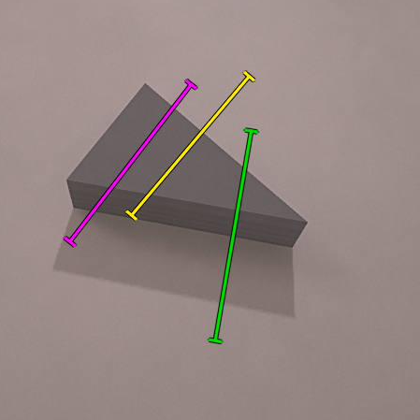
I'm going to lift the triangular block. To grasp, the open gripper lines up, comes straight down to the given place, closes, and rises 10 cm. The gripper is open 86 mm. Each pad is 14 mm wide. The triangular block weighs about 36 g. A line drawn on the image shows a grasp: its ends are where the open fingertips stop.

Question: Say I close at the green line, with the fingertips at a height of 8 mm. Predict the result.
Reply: It's held firmly, and lifts cleanly.
